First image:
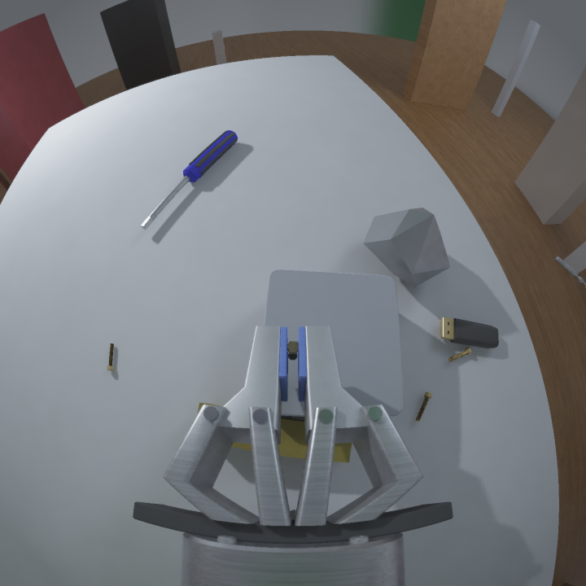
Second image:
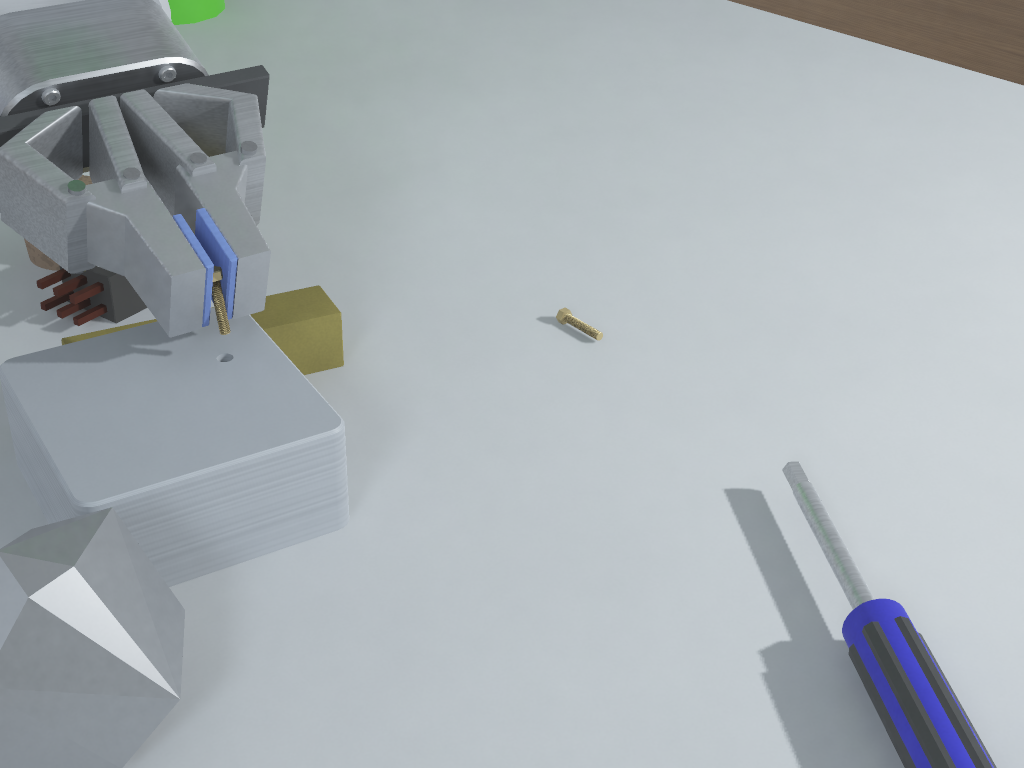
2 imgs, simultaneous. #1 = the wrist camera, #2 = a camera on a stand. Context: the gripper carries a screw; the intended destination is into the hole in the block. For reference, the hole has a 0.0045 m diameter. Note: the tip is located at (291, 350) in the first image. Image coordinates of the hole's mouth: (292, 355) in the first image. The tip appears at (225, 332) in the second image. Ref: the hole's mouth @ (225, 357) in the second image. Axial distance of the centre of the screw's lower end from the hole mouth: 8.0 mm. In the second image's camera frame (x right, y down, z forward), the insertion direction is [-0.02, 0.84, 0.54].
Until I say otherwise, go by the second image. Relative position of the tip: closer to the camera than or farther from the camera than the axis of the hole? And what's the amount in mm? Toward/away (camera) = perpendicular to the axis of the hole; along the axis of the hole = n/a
0 mm
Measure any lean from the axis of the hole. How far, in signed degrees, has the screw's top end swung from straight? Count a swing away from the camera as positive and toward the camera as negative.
+6°
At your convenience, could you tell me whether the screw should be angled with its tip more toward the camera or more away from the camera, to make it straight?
Away
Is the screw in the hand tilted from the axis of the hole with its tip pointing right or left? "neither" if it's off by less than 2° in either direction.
right
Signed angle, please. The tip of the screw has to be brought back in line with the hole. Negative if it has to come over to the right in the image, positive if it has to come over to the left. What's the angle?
5°
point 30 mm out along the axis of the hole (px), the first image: (292, 339)
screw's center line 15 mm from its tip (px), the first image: (293, 347)
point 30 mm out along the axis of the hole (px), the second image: (215, 259)
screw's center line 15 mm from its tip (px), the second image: (214, 281)
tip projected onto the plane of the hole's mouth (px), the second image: (227, 358)
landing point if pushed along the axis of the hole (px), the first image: (291, 354)
